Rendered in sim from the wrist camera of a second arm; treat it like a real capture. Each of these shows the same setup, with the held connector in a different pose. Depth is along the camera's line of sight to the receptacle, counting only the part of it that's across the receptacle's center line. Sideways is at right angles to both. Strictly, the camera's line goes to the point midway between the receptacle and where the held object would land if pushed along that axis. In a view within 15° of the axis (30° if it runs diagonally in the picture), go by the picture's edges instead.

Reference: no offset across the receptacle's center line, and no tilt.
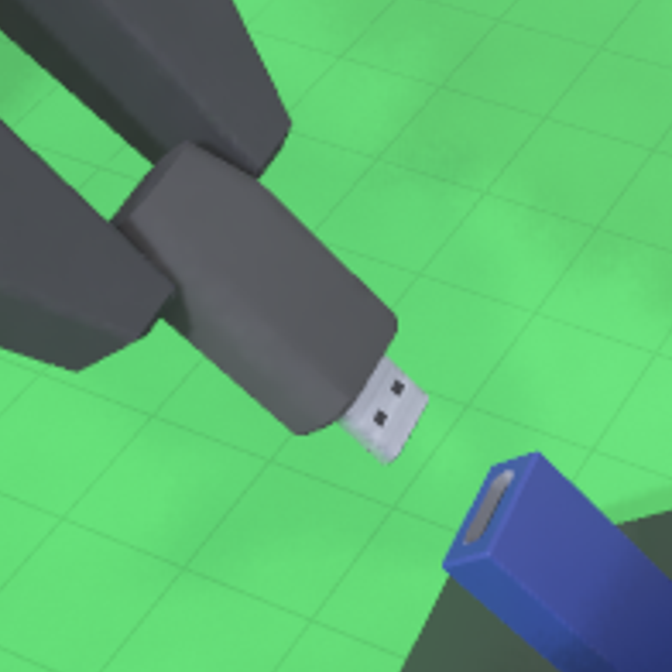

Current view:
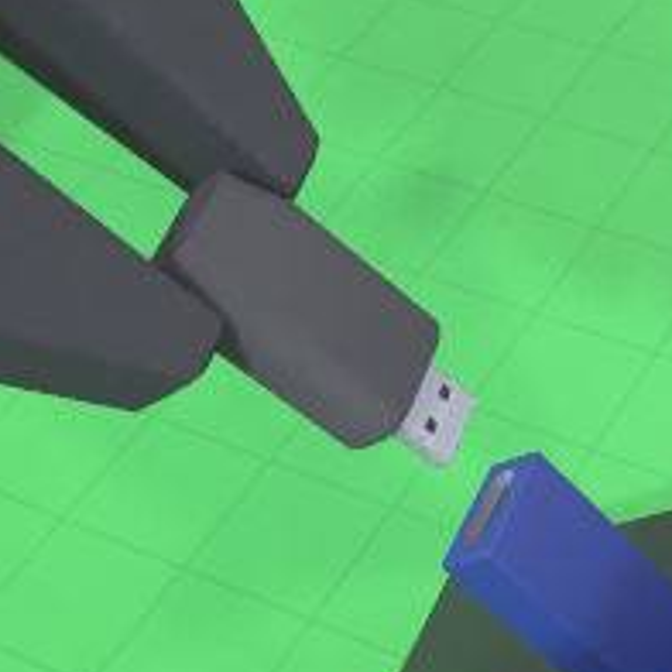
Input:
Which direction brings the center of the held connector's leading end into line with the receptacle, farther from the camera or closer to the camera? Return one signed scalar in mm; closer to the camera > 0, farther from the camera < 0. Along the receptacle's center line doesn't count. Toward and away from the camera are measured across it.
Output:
-0.4
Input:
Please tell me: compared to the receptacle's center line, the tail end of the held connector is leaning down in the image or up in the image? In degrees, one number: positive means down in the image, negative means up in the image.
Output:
5.4
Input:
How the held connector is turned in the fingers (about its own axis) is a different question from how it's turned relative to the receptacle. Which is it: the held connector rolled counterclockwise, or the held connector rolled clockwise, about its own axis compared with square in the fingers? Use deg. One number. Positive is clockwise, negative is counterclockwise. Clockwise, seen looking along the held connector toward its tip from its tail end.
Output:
0.0
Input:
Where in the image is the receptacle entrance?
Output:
[488, 506]

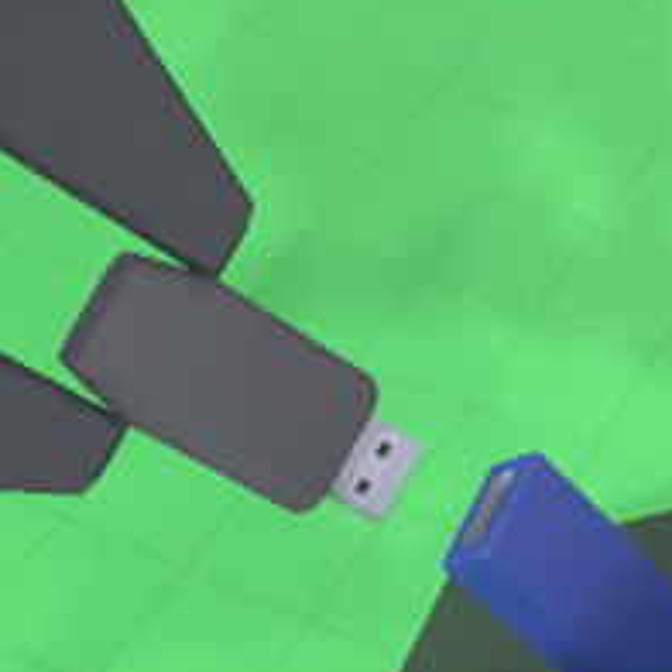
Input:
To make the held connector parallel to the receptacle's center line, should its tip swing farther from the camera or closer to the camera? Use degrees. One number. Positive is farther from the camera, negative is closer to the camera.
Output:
-5.2
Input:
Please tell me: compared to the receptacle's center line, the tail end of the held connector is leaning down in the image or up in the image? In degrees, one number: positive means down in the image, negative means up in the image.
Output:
10.6
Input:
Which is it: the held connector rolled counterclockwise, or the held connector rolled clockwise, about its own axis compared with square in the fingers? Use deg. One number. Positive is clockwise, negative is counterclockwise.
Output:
-2.0
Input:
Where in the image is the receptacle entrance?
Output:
[488, 506]
